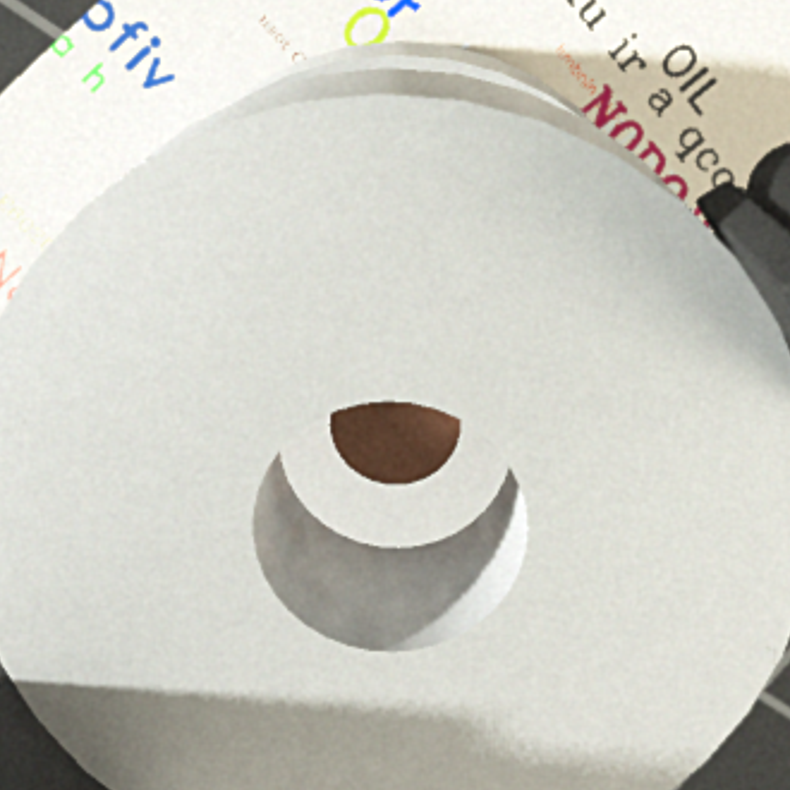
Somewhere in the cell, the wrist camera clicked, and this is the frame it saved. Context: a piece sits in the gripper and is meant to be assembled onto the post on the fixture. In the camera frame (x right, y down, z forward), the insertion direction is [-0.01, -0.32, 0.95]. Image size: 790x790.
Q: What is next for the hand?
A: It's lined up and straight, so guide it straight on.
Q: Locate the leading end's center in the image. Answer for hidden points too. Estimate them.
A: [396, 441]
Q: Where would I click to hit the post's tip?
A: [395, 424]
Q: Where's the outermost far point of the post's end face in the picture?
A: [391, 484]
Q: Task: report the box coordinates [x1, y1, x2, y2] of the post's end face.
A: [330, 362, 460, 484]
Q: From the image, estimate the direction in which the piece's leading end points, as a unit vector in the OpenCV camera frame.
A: [-0.01, -0.32, 0.95]
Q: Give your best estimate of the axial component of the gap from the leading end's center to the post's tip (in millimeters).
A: 7
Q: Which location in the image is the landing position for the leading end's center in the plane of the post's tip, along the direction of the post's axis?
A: [398, 407]
